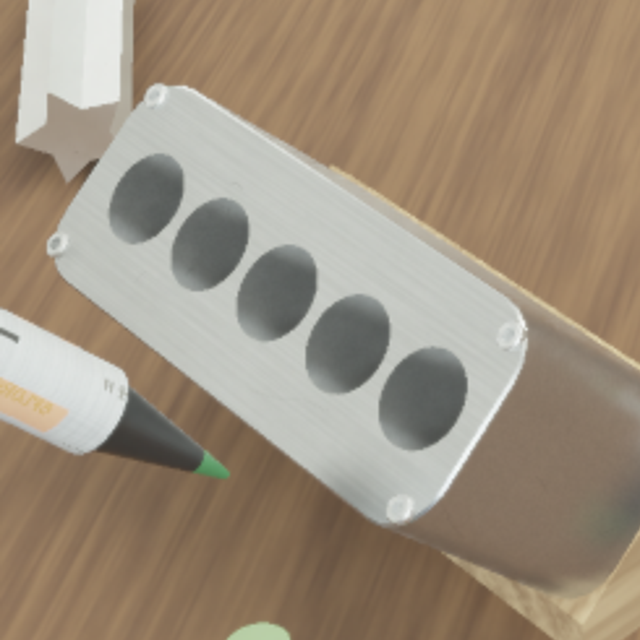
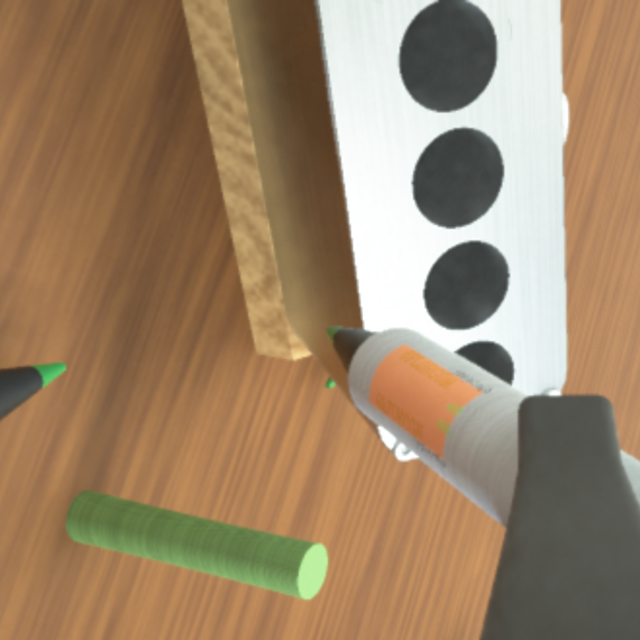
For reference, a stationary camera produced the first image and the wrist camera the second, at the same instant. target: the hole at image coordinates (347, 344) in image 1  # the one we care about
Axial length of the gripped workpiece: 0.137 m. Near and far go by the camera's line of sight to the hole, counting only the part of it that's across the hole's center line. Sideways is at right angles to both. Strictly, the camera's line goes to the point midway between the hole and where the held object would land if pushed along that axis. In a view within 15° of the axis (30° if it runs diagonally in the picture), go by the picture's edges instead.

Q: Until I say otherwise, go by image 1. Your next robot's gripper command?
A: Swing the gripped workpiece's rear end 3° toward the bottom of the picture and 11° nearer to the camera, pivoting on its leading end. Shift the gripped workpiece 32.0 mm toward the top of the picture and 7.7 mm nearer to the camera. Then push it straight in.
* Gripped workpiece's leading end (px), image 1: (226, 475)
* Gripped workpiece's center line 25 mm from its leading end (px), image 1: (126, 425)
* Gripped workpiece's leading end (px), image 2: (330, 330)
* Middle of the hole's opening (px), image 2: (467, 286)
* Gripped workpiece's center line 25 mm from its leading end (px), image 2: (378, 363)
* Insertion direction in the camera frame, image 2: [-0.48, -0.52, 0.71]
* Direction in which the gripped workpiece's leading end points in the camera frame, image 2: [-0.48, -0.35, 0.81]
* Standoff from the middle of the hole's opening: 6.0 mm
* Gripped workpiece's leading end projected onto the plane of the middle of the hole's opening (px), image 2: (319, 318)
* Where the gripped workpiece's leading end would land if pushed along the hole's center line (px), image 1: (247, 483)
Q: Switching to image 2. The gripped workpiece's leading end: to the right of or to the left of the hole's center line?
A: Left
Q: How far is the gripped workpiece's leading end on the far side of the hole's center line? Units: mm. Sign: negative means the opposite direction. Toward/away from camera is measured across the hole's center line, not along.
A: -20.1
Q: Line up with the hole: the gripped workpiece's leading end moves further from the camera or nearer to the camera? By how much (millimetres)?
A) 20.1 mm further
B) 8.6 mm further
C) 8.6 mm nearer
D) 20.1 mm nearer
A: A
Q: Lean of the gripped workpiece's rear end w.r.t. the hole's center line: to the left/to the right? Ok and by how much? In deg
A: 7° right
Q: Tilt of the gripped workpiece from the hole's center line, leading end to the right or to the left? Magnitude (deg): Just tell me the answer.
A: 7° left
